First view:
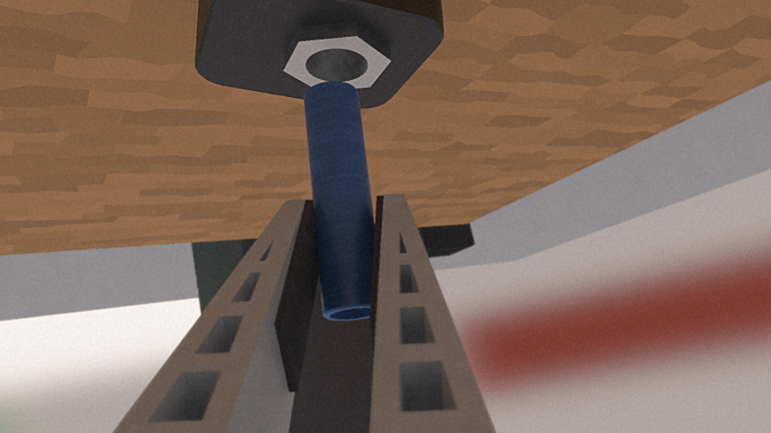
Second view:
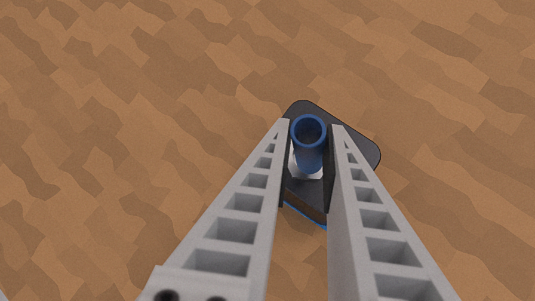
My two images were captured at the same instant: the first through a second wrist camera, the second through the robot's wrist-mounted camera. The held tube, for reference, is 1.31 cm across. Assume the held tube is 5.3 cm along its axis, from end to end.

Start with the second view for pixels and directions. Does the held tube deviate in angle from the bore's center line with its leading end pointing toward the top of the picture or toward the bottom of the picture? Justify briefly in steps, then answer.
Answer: Leading end at (309, 161)
50 mm back along its center line: (308, 132)
If it were straight, that would be at (320, 128)
The difference has a component of 4.3 px toward the bottom of the picture
At about 2.55 px/mm, that's 4.3 / 2.55 = 1.7 mm
Its back end leans asin(1.7 / 50) = 2° that way, so its leading end points toward the top of the picture
=> Up
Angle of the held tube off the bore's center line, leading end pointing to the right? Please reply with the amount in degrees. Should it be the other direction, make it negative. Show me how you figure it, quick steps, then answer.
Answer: Leading end at (309, 161)
50 mm back along its center line: (308, 132)
If it were straight, that would be at (320, 128)
The difference has a component of 12.4 px to the left
At about 2.68 px/mm, that's 12.4 / 2.68 = 4.6 mm
Its back end leans asin(4.6 / 50) = 5° that way, so its leading end points to the right
=> 5
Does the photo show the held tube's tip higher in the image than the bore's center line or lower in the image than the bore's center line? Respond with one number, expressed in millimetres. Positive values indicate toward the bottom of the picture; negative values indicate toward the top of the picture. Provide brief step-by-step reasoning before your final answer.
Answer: Leading end at (309, 161), bore at (307, 155)
Gap along the axis ≈ 12.0 mm
Pushed straight in, it lands at (307, 166)
Its miss has a component of 11.4 px toward the bottom of the picture
Scale that way ≈ 1.89 px/mm
Offset = 11.4 / 1.89 = 6.0 mm
=> 6.0
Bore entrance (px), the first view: (336, 66)
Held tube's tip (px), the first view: (331, 96)
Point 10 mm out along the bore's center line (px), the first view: (337, 101)
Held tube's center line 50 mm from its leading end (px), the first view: (353, 300)
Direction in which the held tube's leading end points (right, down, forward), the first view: [-0.12, -0.93, 0.35]
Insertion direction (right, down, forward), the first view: [-0.04, -0.95, 0.30]
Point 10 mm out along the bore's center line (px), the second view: (309, 150)
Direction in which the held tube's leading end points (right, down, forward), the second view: [0.11, 0.23, 0.97]
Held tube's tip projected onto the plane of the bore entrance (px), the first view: (330, 53)
